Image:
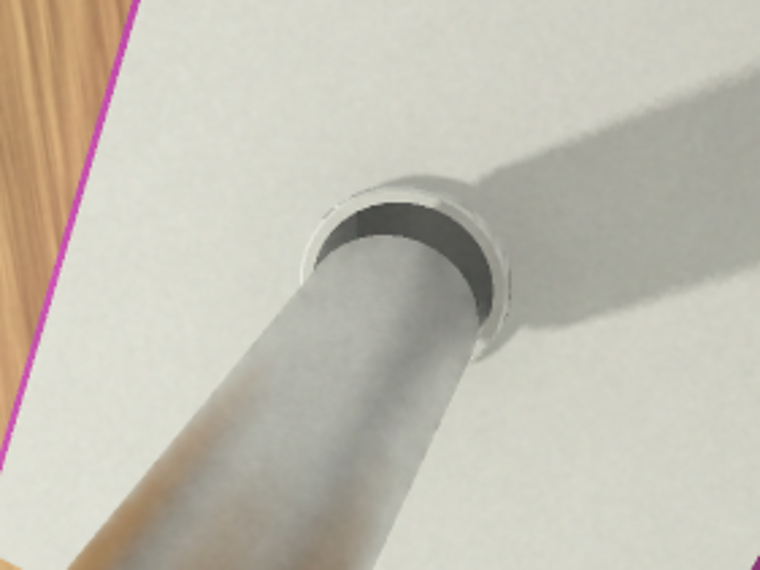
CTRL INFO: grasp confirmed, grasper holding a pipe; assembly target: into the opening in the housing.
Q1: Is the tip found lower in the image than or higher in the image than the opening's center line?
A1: lower

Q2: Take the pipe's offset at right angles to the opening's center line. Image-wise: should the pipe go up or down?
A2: Up

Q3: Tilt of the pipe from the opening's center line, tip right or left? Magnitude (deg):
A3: 0°
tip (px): (387, 318)
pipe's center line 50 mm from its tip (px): (264, 515)
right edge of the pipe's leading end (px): (477, 332)
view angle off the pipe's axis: 22°
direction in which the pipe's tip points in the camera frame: [0.43, -0.30, 0.85]
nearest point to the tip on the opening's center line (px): (387, 308)
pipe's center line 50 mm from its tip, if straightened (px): (264, 515)
